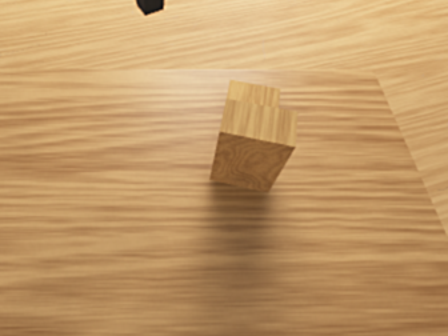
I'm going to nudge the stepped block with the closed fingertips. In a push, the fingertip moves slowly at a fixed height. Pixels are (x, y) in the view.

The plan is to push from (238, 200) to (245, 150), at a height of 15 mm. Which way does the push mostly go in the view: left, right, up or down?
up

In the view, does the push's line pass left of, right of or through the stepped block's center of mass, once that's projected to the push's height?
Through it

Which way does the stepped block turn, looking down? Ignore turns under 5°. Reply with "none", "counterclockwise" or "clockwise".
none
